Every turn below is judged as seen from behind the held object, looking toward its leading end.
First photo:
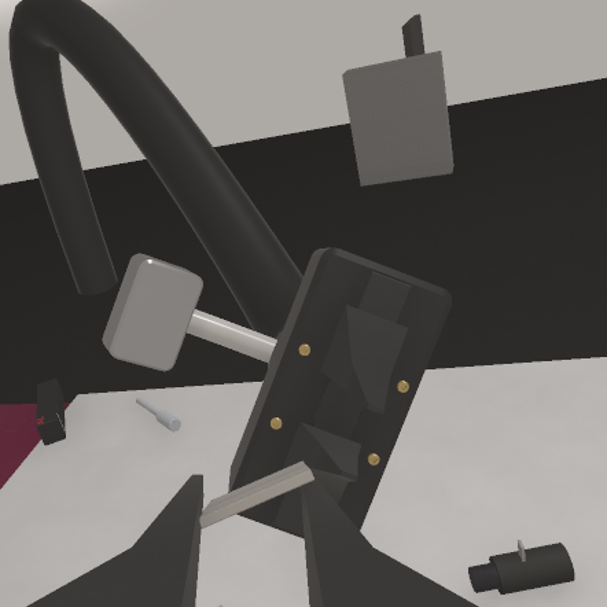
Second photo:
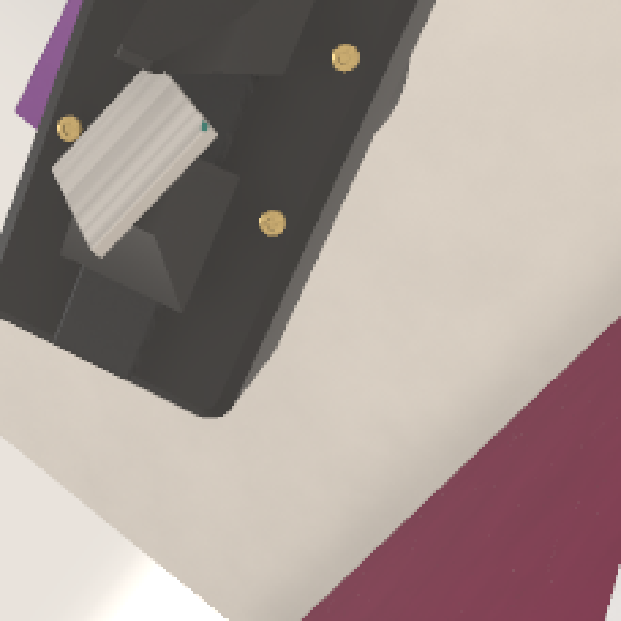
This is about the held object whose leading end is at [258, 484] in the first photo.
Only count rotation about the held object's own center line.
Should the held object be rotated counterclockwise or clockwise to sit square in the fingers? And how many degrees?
clockwise, 23.0°
